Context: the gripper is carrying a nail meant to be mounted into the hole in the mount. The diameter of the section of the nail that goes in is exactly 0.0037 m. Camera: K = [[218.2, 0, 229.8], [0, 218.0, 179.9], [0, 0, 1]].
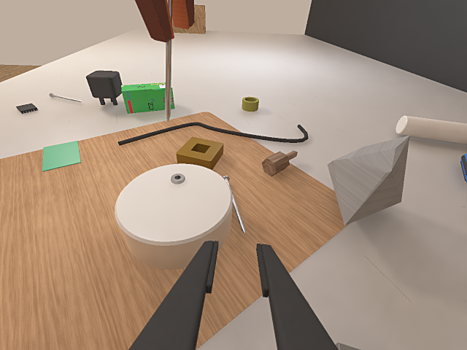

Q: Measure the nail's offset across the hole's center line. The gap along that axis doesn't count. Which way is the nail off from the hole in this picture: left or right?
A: left

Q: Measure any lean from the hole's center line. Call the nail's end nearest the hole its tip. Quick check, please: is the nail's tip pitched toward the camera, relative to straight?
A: Yes

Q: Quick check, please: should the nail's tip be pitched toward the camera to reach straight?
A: No

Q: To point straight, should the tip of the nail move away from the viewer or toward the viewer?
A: away

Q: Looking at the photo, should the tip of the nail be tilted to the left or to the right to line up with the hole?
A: To the right.

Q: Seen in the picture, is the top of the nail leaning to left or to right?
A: right
